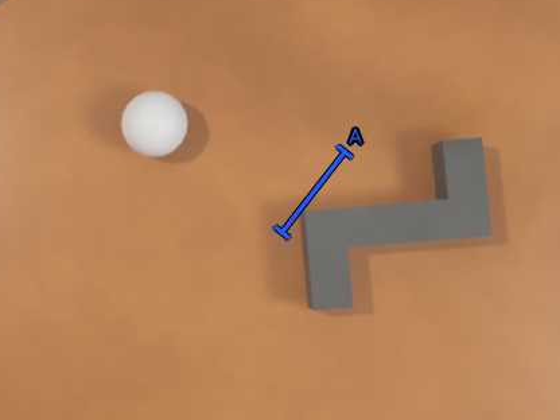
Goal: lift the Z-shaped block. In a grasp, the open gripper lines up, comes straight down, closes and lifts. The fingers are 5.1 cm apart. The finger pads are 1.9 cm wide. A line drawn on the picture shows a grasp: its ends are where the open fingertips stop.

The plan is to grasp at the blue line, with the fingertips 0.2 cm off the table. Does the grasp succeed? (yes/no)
no
